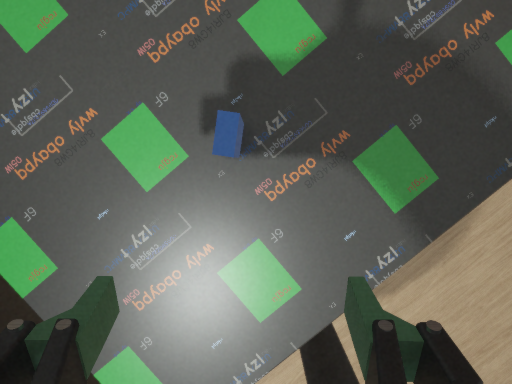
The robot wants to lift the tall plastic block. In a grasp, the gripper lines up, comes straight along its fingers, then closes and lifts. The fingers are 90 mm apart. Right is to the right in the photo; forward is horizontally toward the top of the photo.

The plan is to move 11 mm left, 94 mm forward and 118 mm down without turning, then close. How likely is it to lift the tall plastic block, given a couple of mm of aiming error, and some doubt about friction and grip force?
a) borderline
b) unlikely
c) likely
a

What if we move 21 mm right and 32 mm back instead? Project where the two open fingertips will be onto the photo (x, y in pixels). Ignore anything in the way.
(172, 372) and (397, 372)

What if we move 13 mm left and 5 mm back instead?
(85, 307) and (313, 308)

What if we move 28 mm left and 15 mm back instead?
(46, 330) and (273, 330)
